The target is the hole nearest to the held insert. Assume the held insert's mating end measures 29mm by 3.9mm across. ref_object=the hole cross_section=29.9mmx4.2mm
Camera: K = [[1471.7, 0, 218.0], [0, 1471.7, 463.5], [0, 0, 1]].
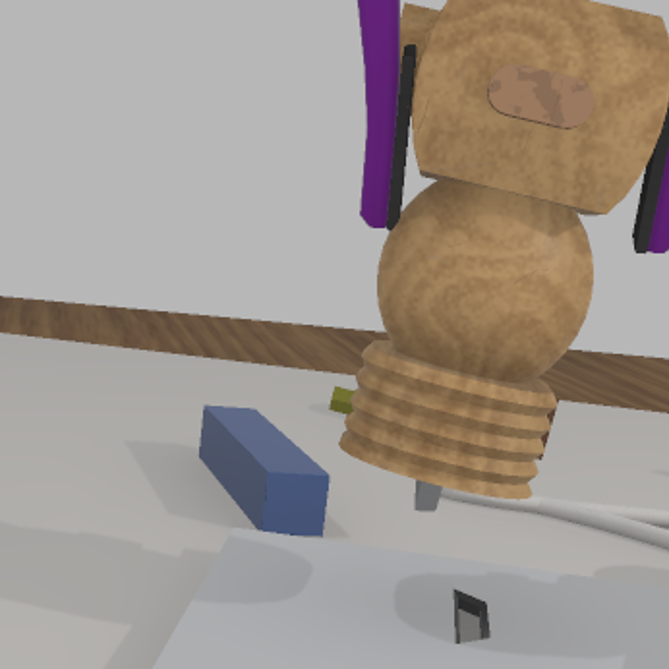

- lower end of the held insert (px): [424, 498]
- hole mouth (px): [471, 617]
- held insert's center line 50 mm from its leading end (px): [498, 226]
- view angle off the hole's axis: 73°
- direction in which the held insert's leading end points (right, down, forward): [-0.23, 0.95, 0.19]
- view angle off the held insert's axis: 80°

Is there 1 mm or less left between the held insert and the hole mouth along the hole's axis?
no
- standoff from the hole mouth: 20.8 mm
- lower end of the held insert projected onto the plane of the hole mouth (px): [409, 607]

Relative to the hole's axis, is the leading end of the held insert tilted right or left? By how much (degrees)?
left, 7°

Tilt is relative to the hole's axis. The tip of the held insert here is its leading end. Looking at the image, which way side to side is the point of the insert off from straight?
Left

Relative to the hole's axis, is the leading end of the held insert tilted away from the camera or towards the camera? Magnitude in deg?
towards, 2°

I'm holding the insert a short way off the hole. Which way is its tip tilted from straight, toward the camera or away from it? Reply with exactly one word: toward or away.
toward
